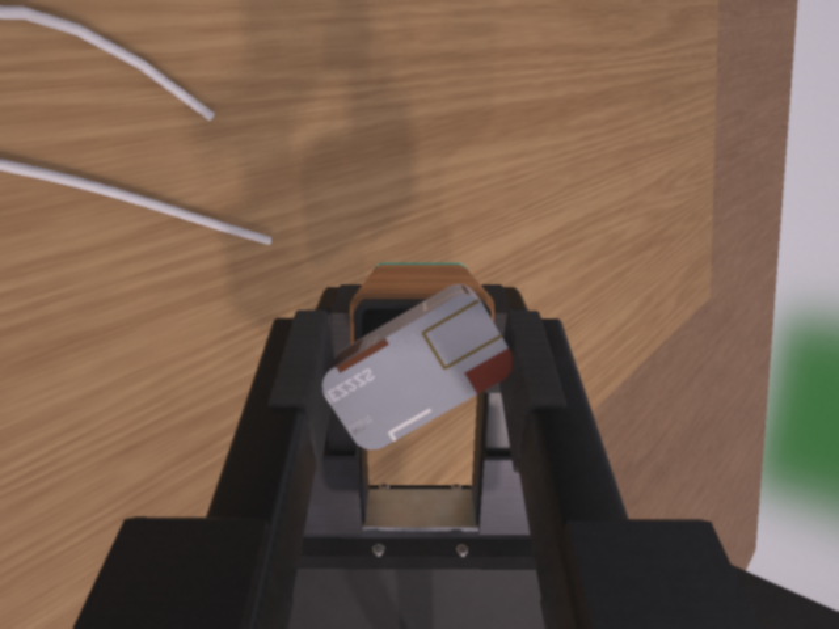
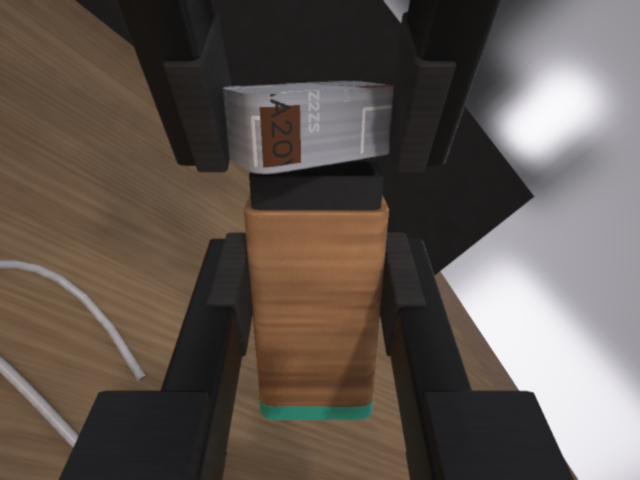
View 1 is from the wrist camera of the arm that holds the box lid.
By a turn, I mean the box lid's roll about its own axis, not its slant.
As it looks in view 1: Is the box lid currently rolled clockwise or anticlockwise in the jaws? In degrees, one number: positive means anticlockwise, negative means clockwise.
+31
